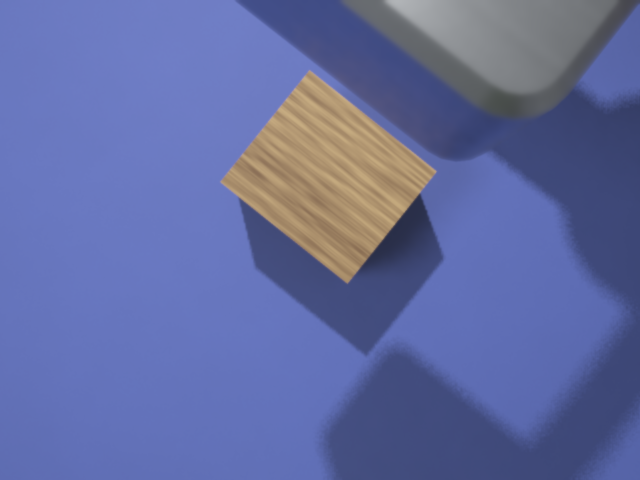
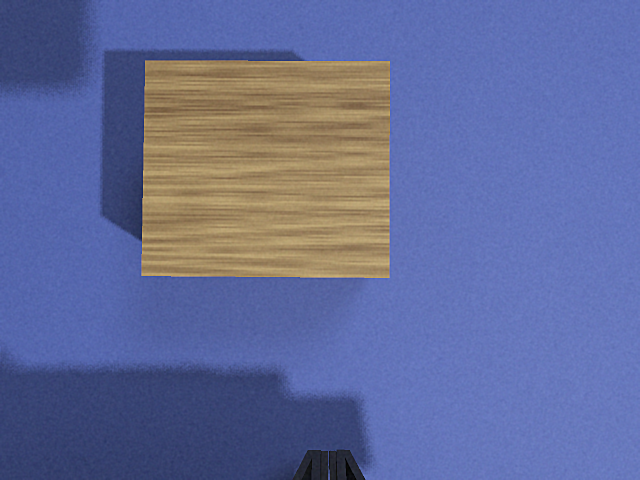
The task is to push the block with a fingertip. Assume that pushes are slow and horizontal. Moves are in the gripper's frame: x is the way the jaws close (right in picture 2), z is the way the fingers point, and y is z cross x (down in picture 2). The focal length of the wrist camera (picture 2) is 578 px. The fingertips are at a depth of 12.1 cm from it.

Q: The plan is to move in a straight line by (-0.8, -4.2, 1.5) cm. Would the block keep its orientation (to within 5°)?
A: Yes
